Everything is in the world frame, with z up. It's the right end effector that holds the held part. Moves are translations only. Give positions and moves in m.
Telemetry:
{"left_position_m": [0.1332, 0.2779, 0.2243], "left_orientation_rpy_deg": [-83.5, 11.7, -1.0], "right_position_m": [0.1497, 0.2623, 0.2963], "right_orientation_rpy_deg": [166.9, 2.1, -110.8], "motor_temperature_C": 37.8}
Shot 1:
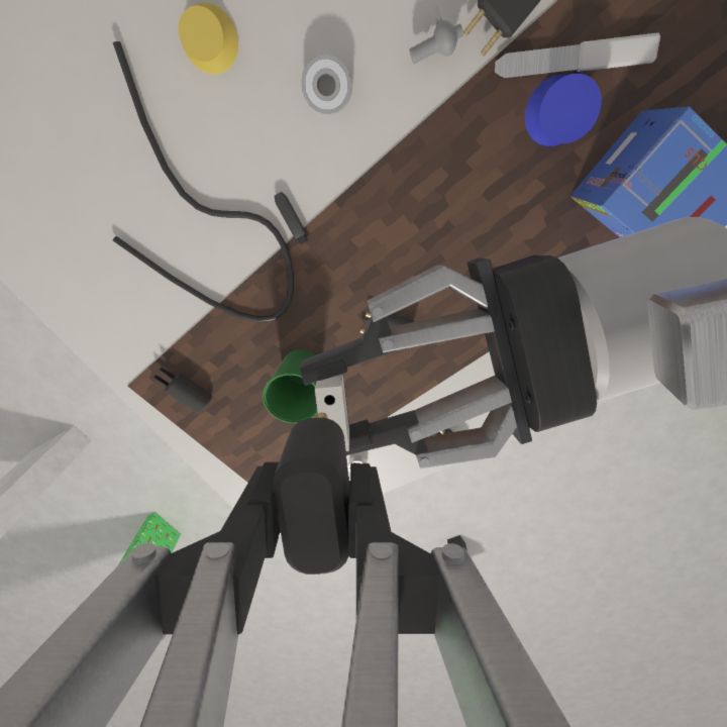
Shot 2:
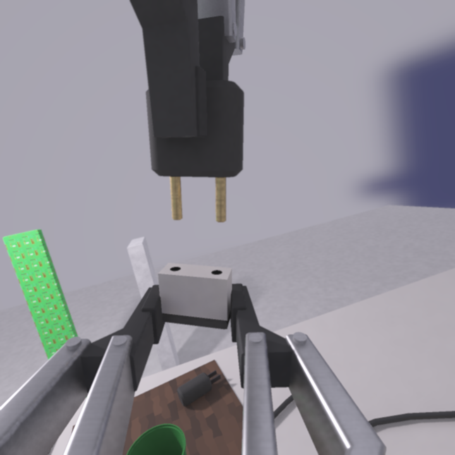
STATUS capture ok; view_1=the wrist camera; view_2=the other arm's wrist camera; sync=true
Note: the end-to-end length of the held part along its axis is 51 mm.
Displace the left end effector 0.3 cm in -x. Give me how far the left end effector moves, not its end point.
[-0.0030, 0.0000, 0.0000]
